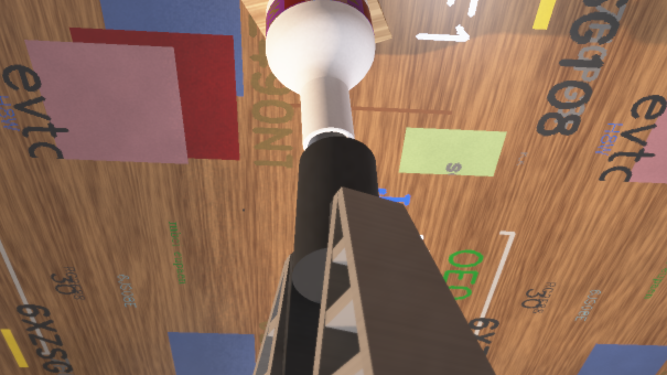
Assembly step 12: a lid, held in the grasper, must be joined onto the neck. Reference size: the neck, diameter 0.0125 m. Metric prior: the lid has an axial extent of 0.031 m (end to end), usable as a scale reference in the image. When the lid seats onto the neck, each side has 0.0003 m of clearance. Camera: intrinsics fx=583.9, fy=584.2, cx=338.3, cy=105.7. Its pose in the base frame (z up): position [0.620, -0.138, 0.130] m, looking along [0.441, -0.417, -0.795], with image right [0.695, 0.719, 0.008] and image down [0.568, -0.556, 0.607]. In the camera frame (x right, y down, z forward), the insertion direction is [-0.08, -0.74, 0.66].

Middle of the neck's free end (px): x=329, y=145
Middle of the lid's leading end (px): x=337, y=165
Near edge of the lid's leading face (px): x=335, y=135
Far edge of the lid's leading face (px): x=339, y=192
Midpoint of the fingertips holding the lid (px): x=340, y=234
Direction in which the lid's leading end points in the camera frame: [-0.01, -0.60, 0.80]
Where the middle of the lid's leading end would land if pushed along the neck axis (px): x=335, y=142
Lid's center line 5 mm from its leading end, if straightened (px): x=339, y=183
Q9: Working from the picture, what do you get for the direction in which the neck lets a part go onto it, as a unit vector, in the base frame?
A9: [-0.19, 0.08, -0.98]
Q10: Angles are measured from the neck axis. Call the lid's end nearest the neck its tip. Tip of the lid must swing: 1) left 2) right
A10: 1
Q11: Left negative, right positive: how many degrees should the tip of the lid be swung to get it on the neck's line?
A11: -3°
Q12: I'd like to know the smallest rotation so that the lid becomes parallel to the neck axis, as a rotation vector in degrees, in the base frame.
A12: [5, 11, 0]
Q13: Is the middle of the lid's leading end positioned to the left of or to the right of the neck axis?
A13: Right
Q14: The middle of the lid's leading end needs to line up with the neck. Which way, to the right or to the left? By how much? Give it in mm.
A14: 1.5 mm left
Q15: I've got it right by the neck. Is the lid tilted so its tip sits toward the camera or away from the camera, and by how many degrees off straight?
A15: Tip away from the camera, 12°
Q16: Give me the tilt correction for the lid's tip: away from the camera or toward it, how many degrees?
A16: Toward the camera, 12°
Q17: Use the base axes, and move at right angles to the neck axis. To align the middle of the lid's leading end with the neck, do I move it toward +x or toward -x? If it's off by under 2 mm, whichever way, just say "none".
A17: none
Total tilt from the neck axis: 12°
